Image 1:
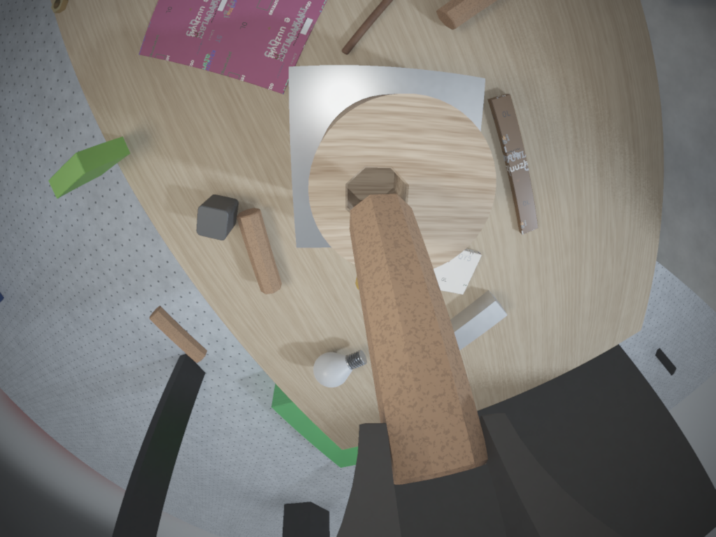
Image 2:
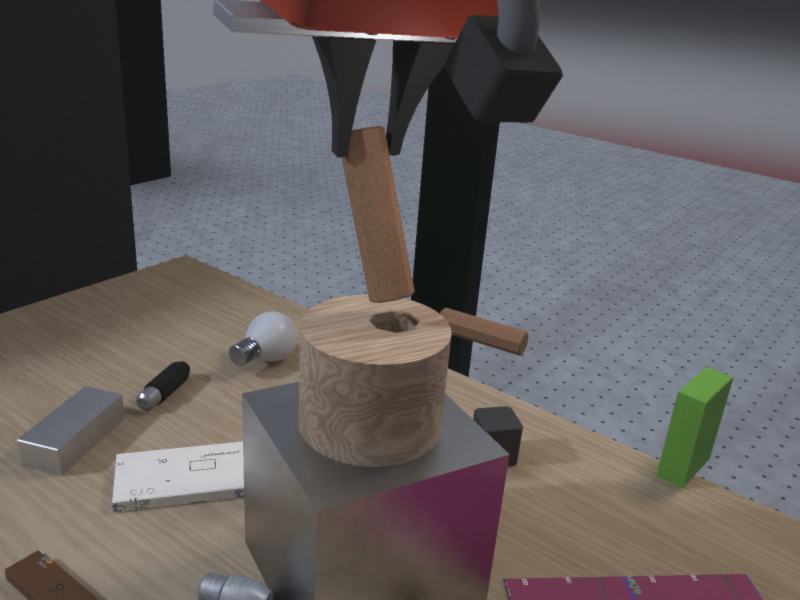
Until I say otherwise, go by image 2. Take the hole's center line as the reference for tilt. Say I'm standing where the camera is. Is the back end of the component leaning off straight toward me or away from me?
Away

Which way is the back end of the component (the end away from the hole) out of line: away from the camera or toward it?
Away from the camera

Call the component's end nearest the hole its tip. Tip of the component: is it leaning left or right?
Right.

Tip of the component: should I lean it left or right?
Left.

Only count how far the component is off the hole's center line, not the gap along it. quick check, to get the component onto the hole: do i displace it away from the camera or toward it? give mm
toward the camera, 3 mm

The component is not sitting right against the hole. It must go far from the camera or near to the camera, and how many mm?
Near to the camera, by 3 mm.

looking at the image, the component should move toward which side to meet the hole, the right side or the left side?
the right side
